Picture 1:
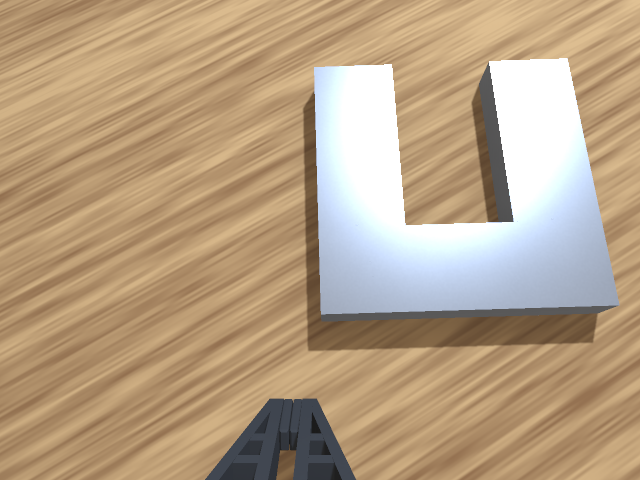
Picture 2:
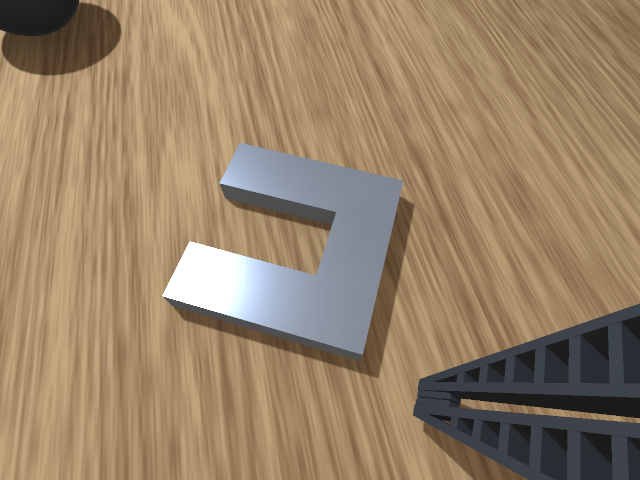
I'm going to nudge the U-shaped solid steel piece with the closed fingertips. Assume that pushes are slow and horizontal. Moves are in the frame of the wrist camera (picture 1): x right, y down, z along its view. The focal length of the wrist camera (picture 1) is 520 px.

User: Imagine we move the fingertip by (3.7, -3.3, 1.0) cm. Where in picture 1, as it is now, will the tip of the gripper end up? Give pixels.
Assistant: (420, 285)

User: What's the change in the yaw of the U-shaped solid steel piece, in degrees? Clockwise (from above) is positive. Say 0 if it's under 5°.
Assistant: 0
